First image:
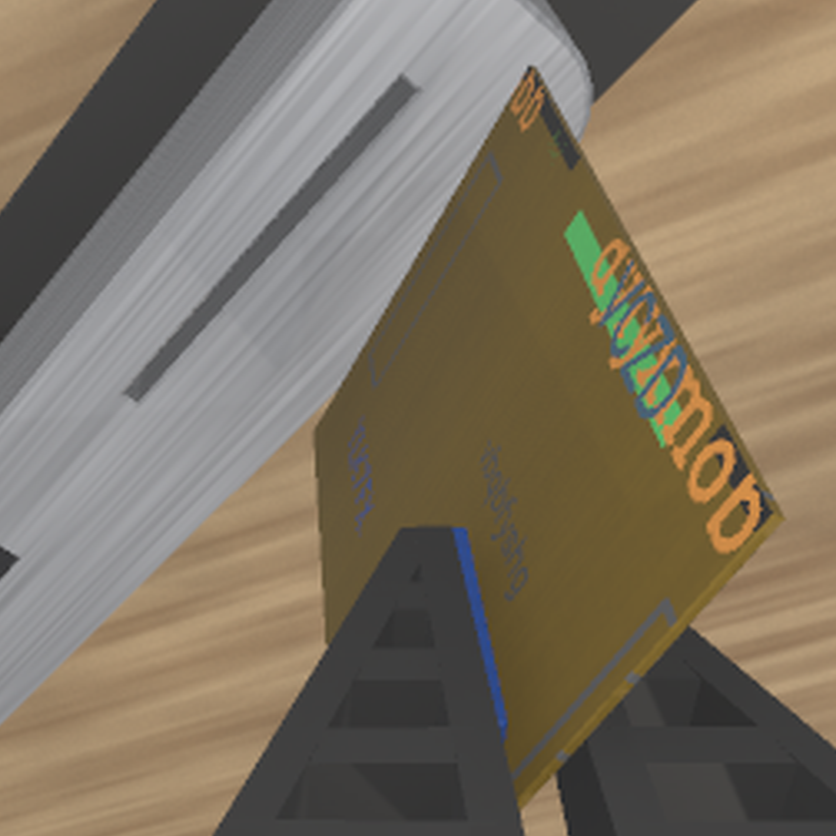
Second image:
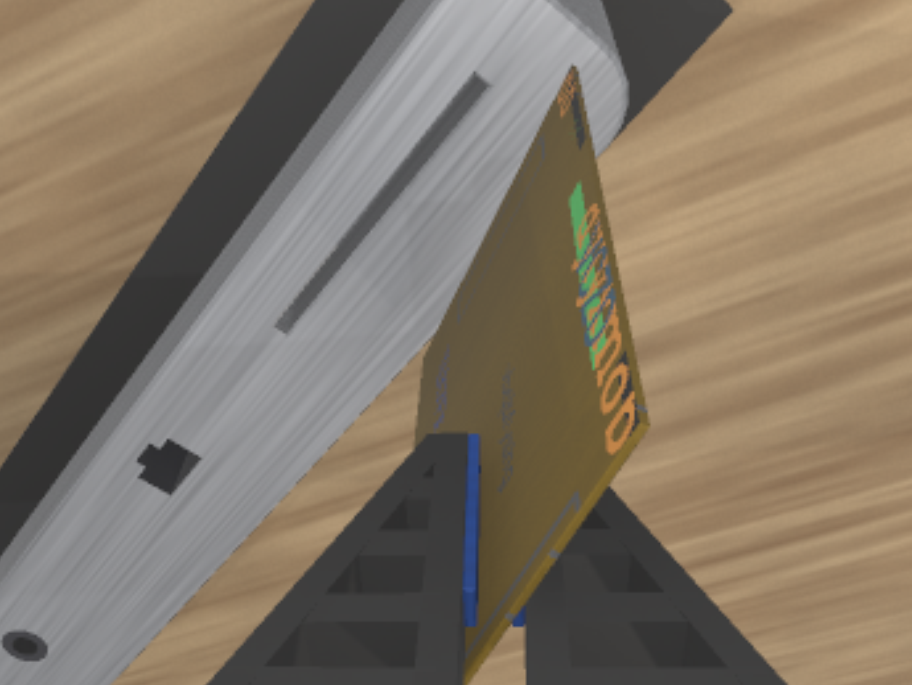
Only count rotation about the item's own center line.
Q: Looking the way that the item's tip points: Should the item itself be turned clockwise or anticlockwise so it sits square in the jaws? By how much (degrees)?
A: 26° anticlockwise
